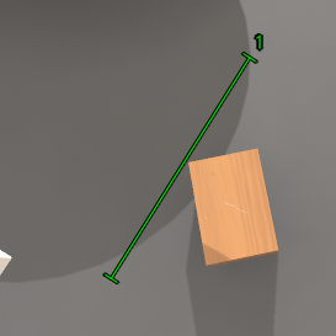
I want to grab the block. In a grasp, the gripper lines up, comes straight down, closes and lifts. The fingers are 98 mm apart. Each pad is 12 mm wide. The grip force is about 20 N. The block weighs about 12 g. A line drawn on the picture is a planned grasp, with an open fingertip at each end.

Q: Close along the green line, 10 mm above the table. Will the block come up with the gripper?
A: No.
